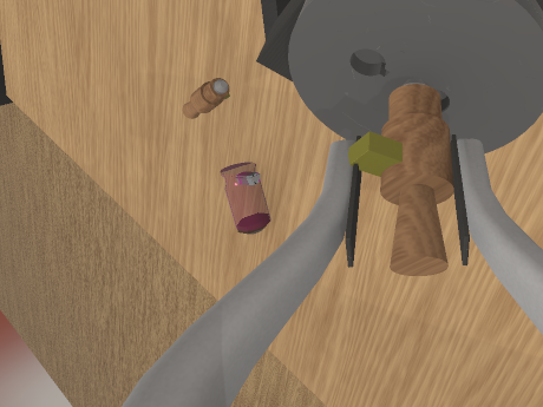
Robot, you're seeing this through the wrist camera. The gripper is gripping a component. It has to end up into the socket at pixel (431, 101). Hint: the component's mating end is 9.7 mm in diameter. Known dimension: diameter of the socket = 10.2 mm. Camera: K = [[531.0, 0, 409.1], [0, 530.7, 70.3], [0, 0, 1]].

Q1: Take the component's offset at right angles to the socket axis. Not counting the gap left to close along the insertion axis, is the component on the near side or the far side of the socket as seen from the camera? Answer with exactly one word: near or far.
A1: near

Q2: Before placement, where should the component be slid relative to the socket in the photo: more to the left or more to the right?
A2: It should be slid more to the right.

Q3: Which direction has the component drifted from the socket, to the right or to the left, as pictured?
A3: It has drifted to the left.

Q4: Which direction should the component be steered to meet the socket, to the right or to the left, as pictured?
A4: It should be steered to the right.

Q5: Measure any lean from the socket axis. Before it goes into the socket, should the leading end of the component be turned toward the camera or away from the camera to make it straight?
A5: away

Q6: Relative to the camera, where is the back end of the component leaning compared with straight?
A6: Away from the camera

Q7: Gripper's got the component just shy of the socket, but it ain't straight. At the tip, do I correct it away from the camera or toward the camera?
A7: Away

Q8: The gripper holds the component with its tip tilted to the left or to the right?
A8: The tip is tilted to the left.

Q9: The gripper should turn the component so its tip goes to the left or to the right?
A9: So the tip goes to the right.
